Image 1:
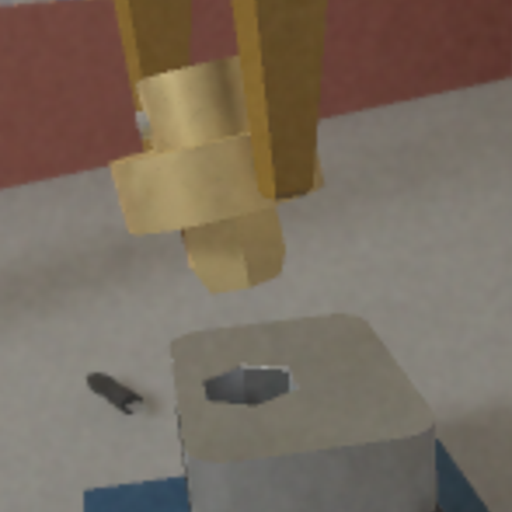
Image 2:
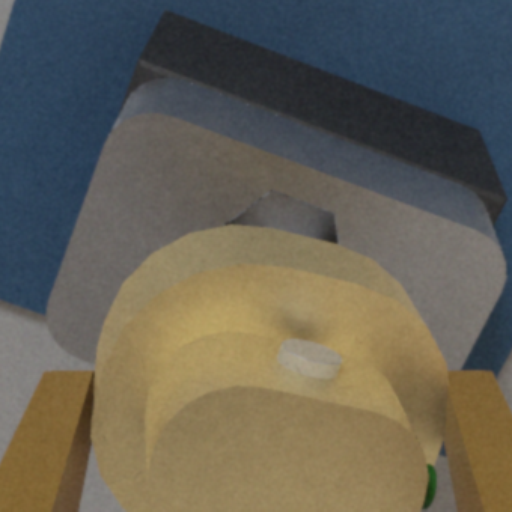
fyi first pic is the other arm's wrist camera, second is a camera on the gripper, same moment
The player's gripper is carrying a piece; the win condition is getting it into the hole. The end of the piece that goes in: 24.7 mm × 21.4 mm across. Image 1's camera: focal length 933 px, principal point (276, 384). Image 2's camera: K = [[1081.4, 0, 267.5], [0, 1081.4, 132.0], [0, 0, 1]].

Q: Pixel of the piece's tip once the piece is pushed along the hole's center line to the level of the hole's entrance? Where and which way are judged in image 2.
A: (256, 243)
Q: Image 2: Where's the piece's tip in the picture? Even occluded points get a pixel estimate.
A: (248, 317)
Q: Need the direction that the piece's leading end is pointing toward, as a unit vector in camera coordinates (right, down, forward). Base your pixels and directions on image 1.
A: [0.23, 0.93, 0.30]
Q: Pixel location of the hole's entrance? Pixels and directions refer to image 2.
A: (282, 251)
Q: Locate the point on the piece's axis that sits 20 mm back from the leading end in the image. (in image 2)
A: (262, 373)
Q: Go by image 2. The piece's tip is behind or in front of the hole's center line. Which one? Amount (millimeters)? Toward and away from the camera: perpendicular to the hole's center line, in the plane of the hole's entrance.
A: In front, 1.1 mm
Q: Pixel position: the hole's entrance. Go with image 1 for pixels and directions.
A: (248, 384)
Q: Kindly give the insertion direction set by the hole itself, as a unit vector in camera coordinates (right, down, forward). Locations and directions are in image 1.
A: [0.08, 0.91, 0.41]
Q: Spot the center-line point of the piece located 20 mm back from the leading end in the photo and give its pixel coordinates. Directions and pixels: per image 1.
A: (221, 197)
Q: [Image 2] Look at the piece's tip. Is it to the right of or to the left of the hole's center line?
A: Left
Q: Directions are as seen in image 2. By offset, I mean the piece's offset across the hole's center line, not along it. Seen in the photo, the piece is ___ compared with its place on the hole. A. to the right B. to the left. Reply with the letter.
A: B
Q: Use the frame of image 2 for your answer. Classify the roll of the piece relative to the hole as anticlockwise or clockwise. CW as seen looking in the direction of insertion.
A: Anticlockwise
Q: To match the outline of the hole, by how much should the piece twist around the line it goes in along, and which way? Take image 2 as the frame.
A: Clockwise, 4°.
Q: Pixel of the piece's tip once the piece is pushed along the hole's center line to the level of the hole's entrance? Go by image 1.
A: (253, 392)
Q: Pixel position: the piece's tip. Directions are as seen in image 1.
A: (242, 281)
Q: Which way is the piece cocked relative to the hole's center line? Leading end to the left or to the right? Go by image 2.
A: Left
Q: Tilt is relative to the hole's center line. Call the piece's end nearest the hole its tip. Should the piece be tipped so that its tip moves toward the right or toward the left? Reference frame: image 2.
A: Its tip should move toward the right.
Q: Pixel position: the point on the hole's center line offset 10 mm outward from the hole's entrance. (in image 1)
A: (245, 347)
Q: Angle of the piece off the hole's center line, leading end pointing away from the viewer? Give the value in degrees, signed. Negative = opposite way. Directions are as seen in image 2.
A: +5
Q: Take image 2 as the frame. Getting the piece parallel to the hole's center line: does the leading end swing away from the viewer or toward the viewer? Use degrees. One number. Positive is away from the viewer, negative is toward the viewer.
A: -5
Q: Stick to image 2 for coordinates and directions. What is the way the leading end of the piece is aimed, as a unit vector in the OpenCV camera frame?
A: [-0.13, -0.27, 0.95]
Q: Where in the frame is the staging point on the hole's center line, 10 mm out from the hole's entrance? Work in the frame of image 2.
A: (280, 275)
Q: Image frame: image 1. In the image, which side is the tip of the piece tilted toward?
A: Right
